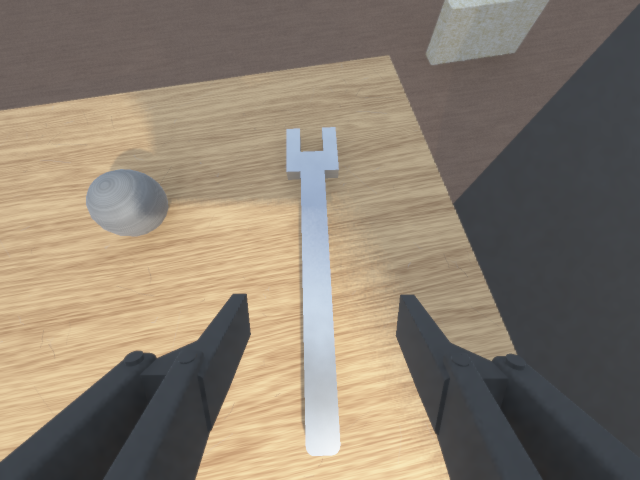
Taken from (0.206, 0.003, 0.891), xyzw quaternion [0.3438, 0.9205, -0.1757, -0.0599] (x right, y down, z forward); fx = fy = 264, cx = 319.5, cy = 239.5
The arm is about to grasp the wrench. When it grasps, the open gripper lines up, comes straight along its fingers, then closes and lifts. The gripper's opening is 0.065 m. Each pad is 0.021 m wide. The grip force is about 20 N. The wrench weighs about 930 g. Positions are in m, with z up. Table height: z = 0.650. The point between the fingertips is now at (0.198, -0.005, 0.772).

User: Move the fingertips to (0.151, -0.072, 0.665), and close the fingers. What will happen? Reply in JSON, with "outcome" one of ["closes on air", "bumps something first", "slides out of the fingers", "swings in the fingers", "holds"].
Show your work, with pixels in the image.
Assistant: Open fingertips: (278, 236) and (349, 236)
Their height above the table: 0.015 m
Way in: clear.
The fingers overlap it by 0.009 m from their tips.
Width at the pads: 0.025 m
Once gripped, the pads press on it head-on.
Weight: about 930 g
Center of mass: (315, 243)
The pads can hold that.
Answer: {"outcome": "holds"}

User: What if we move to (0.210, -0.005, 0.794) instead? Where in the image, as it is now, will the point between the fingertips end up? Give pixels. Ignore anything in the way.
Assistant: (297, 332)

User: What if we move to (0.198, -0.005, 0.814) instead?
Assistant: (323, 300)
